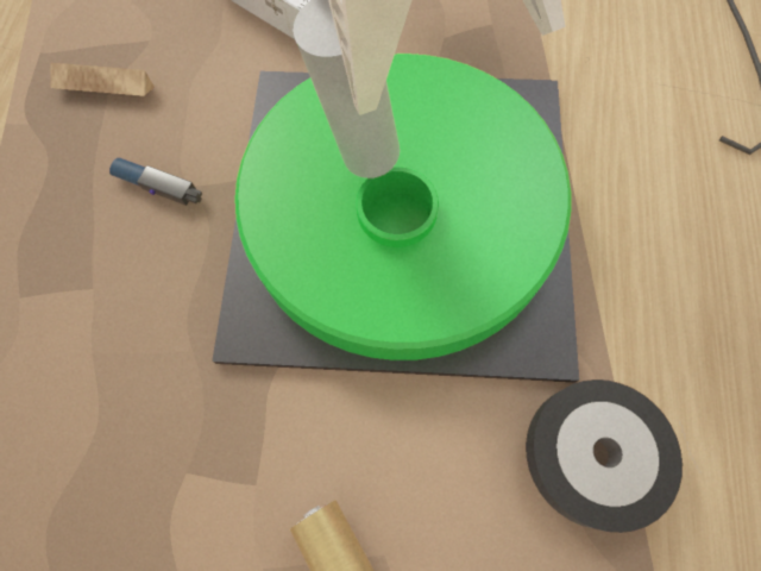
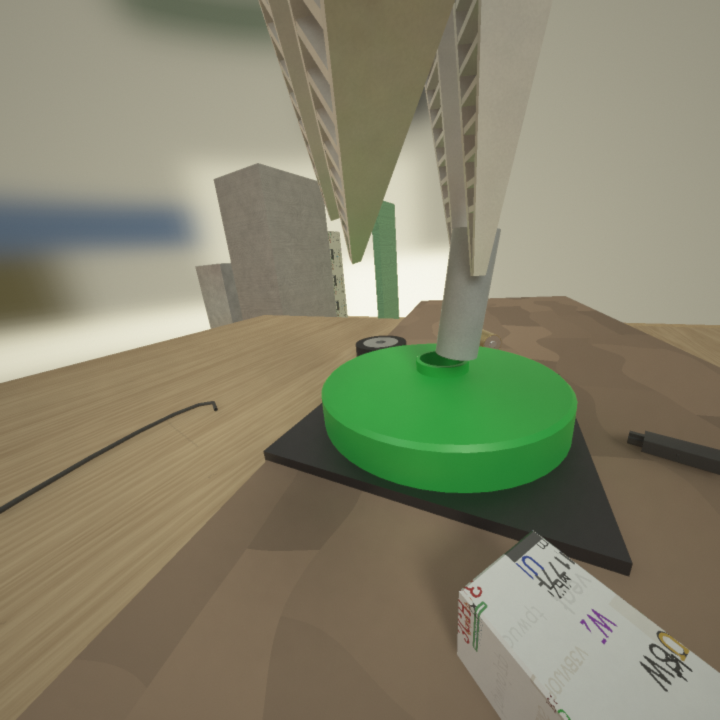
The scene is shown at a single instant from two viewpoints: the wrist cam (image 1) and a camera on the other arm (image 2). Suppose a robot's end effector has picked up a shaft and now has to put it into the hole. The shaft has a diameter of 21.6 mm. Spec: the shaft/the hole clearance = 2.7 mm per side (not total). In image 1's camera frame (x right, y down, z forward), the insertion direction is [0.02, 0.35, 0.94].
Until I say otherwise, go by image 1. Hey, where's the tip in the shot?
(371, 152)
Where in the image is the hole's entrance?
(397, 202)
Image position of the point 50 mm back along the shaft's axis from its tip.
(342, 56)
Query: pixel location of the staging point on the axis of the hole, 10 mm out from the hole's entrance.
(397, 188)
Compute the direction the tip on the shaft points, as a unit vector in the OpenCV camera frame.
[0.15, 0.32, 0.94]
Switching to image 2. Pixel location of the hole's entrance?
(441, 358)
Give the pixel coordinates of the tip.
(455, 353)
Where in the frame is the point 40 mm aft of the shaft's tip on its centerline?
(468, 277)
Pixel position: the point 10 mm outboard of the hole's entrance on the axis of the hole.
(442, 342)
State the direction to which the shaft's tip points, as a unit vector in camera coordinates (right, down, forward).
[-0.05, 0.95, 0.32]
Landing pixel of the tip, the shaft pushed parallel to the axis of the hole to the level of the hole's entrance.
(455, 368)
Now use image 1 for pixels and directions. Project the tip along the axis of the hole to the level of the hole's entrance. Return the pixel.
(371, 165)
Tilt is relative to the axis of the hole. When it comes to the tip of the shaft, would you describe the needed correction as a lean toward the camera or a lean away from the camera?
Toward
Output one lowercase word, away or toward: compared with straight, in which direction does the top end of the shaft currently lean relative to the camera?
toward
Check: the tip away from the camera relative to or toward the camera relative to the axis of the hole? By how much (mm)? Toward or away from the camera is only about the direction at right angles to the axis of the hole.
Away, 16 mm
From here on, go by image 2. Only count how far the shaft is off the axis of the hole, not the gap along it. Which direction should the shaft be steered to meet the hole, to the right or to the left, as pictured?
It should be steered to the left.
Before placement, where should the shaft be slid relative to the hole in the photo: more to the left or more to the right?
It should be slid more to the left.
